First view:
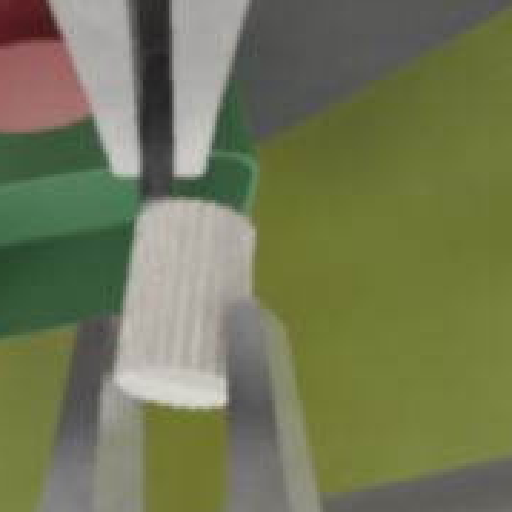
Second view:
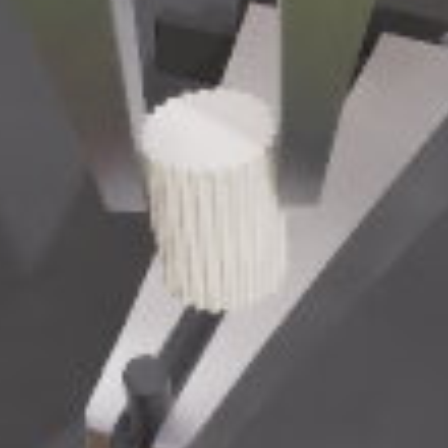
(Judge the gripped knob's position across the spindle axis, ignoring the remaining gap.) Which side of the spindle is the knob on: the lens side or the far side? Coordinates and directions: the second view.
the far side
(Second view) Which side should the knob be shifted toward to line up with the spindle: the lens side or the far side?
the lens side
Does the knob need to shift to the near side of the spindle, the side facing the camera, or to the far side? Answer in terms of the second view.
near
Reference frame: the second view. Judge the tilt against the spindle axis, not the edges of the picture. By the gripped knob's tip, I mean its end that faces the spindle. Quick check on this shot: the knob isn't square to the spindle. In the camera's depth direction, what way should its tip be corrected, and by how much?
Away from the camera, 9°
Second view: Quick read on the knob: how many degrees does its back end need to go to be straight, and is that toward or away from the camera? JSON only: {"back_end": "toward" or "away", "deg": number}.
{"back_end": "toward", "deg": 9}
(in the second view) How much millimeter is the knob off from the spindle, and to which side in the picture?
12.2 mm to the right
